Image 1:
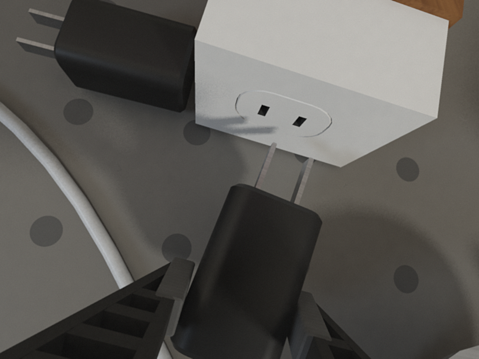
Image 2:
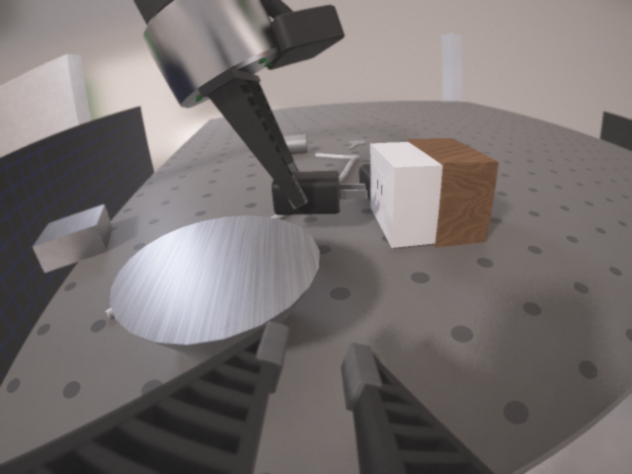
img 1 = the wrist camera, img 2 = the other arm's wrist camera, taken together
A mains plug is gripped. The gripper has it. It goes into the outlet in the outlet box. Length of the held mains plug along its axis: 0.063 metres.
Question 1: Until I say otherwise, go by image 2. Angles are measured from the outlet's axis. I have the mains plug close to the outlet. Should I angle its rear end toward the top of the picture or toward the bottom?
Bottom

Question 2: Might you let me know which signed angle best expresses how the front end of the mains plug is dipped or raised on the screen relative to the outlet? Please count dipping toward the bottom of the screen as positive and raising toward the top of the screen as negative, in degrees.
+3°

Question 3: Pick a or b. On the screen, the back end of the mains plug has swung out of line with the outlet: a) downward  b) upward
b

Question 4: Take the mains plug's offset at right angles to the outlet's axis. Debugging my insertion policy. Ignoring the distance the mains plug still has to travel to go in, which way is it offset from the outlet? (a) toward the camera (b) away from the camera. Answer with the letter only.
a

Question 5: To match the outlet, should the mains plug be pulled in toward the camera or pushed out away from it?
Pushed out

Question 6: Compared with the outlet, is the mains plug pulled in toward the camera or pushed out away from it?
Pulled in

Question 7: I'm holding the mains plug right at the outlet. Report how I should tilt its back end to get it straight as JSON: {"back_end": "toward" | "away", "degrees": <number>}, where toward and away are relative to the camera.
{"back_end": "toward", "degrees": 6}

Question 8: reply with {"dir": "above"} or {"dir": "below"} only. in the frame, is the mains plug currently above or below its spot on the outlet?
{"dir": "below"}

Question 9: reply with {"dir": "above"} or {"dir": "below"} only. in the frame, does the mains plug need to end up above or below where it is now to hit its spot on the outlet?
{"dir": "above"}

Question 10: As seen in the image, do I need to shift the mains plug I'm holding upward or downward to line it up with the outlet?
upward
